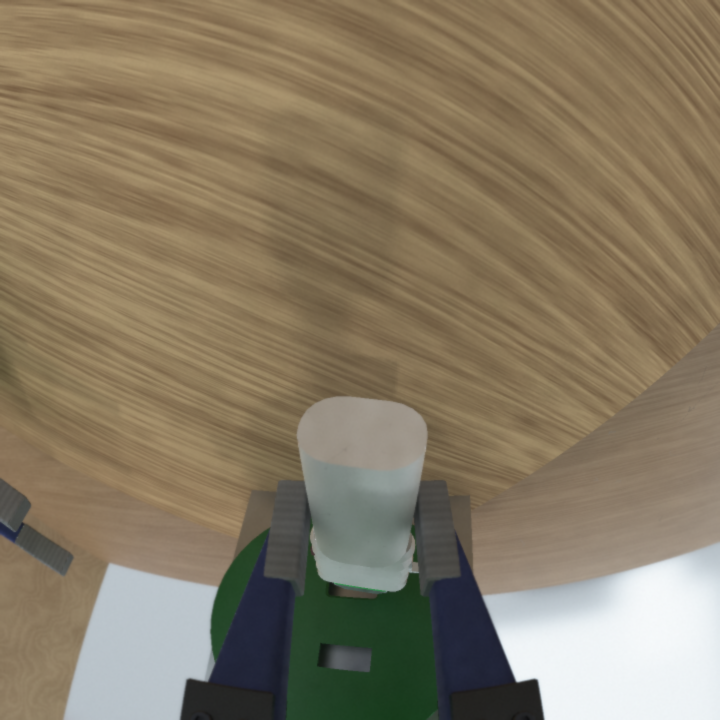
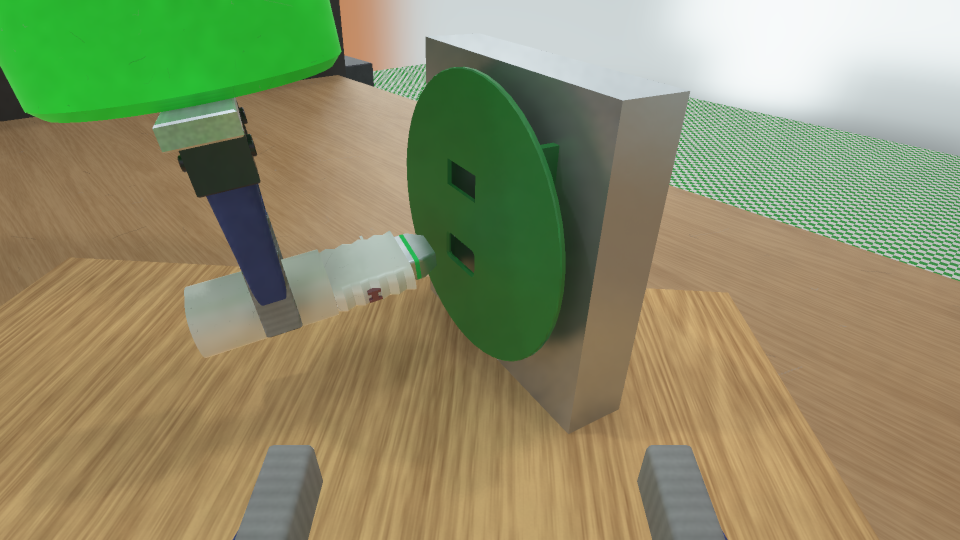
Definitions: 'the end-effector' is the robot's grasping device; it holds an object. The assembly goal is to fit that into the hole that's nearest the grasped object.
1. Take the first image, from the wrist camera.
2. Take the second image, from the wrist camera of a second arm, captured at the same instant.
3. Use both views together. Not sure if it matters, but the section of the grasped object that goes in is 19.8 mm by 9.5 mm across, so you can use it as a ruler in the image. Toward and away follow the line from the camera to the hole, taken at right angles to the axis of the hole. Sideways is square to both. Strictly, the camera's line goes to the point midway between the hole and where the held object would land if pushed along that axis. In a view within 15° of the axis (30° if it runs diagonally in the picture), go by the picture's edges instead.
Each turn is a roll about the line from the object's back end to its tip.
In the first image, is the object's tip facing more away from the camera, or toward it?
Away
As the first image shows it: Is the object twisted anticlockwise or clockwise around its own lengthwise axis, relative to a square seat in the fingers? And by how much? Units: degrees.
10.0 deg clockwise
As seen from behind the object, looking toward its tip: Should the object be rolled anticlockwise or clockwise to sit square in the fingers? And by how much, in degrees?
10.0 deg anticlockwise
